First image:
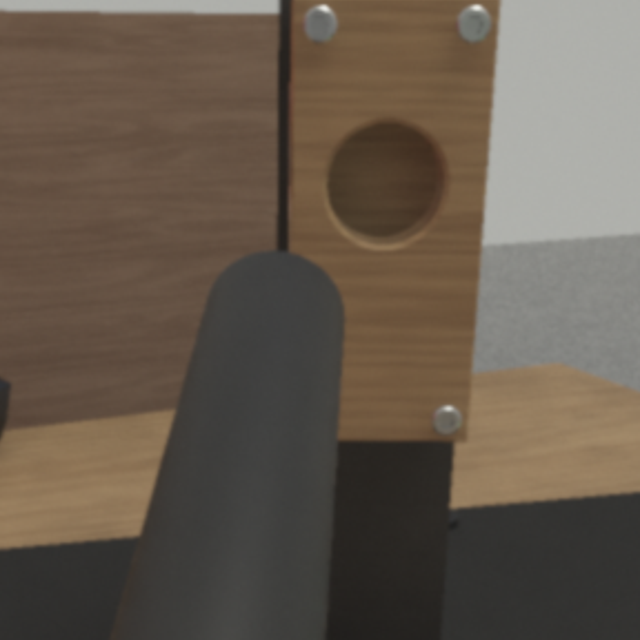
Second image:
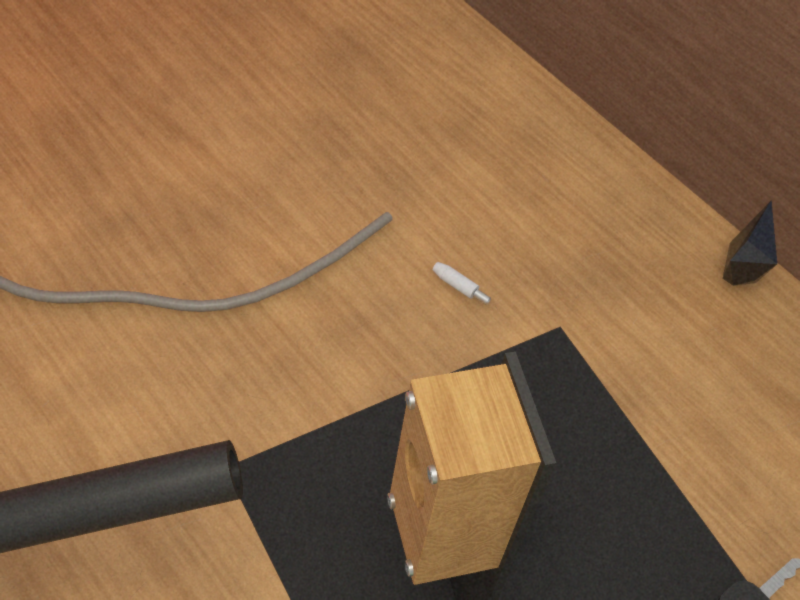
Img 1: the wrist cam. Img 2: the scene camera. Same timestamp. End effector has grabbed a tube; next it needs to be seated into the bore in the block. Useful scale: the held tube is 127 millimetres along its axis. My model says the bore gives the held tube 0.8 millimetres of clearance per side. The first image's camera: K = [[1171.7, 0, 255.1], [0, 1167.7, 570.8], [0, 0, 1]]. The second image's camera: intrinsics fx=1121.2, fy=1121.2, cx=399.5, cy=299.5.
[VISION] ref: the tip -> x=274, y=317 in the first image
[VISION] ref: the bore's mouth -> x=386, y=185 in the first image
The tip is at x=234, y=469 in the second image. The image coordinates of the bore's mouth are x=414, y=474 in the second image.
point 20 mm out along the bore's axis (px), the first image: x=394, y=196
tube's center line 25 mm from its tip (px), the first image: x=262, y=388
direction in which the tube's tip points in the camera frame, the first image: [0.09, -0.61, 0.79]
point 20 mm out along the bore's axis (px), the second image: x=364, y=484
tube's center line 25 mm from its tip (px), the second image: x=173, y=483
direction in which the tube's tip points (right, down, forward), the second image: [0.97, -0.22, -0.01]
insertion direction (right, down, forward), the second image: [0.97, -0.14, 0.22]
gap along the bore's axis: 66 mm
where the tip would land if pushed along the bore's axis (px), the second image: x=396, y=440
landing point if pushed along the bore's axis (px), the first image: x=276, y=255
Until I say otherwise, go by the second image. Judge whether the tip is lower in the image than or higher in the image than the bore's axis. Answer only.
higher
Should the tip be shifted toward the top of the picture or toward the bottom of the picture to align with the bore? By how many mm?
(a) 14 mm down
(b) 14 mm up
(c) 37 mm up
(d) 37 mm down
a
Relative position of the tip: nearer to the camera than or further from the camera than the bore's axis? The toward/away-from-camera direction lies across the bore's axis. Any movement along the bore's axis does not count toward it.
further
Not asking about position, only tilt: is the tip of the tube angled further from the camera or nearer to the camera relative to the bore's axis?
nearer
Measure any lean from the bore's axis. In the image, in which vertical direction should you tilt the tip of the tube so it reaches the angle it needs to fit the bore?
Down
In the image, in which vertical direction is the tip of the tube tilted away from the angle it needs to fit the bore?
Up
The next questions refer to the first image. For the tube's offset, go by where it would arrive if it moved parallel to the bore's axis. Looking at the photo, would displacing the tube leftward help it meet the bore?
No
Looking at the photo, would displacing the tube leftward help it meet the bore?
No
